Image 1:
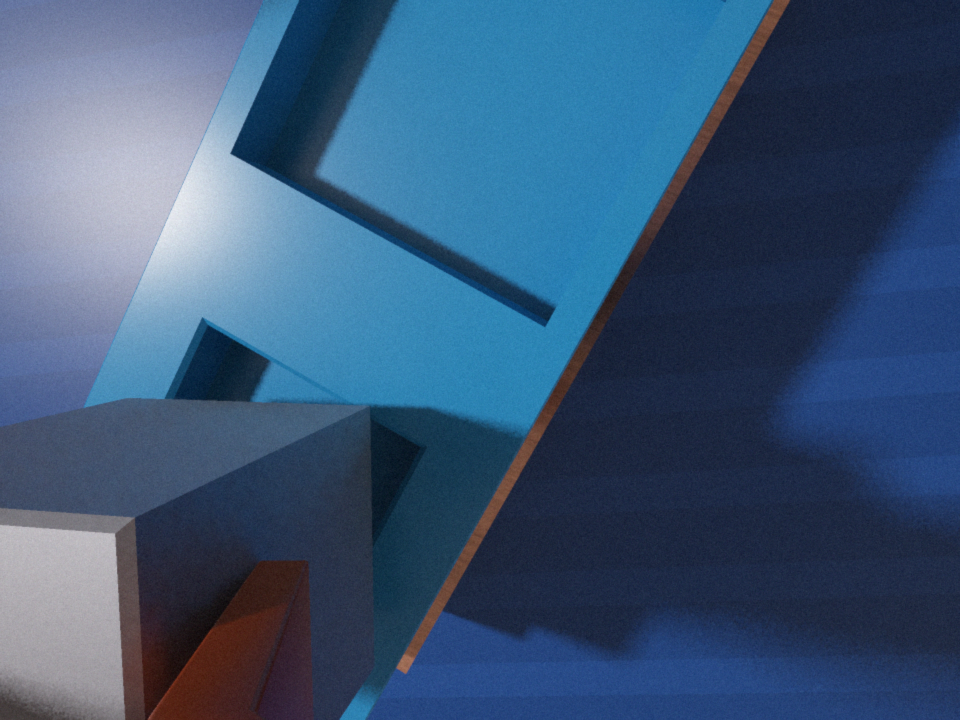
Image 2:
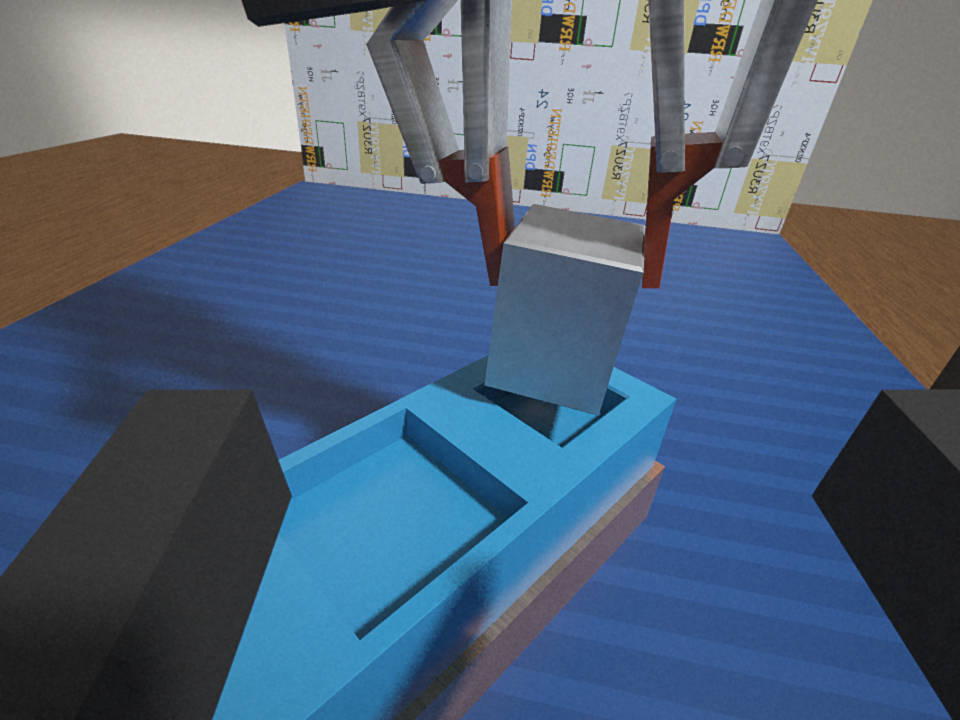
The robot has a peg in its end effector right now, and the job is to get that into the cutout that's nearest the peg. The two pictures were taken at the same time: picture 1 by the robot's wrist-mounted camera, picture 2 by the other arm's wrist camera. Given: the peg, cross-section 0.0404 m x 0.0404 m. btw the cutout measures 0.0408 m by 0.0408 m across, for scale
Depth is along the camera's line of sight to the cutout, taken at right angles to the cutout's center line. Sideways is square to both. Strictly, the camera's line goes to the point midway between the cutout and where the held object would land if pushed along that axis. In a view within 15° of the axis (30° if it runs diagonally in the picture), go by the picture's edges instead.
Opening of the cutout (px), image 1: (257, 491)
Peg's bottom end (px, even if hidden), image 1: (252, 527)
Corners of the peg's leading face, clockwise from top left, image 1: (137, 403), (366, 411), (370, 656), (148, 633)
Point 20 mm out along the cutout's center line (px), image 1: (193, 532)
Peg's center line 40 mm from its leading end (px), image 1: (58, 653)
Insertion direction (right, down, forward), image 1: [0.15, -0.11, 0.98]
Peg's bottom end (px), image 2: (549, 370)
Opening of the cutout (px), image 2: (551, 392)
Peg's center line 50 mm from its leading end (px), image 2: (578, 245)
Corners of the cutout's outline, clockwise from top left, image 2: (475, 389), (543, 351), (626, 396), (561, 445)
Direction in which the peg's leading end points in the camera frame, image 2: [-0.10, 0.82, 0.57]
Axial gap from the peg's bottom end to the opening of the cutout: 7.2 mm
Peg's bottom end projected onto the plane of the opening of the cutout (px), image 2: (547, 385)
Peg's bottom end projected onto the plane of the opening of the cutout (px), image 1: (271, 513)
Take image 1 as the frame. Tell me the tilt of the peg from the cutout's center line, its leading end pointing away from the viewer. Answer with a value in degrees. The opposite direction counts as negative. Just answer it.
-2
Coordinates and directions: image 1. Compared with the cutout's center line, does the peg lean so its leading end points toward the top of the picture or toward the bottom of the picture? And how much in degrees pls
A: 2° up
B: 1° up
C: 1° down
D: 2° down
D
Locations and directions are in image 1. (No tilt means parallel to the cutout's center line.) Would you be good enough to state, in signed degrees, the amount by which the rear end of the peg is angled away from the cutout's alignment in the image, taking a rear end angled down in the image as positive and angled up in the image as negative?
-2°
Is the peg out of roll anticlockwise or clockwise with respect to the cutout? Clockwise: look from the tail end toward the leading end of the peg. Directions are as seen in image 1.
Anticlockwise
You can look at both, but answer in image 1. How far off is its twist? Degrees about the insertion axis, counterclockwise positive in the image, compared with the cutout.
+29
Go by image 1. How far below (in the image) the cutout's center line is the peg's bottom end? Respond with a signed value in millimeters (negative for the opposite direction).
4.3
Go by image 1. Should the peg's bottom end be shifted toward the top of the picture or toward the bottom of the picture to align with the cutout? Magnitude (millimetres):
Up, 4.3 mm
